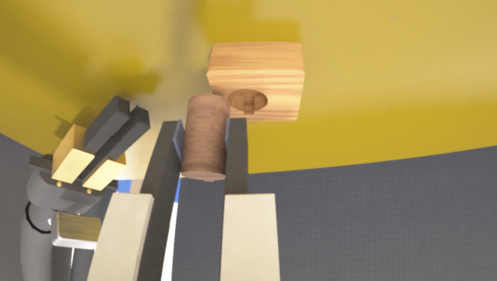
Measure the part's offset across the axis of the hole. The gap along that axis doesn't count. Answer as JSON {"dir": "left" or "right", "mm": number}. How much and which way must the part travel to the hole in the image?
{"dir": "right", "mm": 22}

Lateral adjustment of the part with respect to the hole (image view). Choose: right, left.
Right

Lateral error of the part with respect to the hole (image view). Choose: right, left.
Left

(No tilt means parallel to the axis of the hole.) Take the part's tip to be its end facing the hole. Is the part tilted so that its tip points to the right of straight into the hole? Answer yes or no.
no

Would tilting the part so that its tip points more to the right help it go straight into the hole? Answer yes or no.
yes

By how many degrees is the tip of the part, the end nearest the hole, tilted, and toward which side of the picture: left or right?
2° to the left

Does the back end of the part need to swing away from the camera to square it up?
No

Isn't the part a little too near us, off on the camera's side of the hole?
Yes

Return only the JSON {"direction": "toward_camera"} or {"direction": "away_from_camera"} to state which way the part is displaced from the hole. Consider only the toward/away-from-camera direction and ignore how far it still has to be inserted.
{"direction": "toward_camera"}

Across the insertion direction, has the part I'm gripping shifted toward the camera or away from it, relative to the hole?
It has shifted toward the camera.
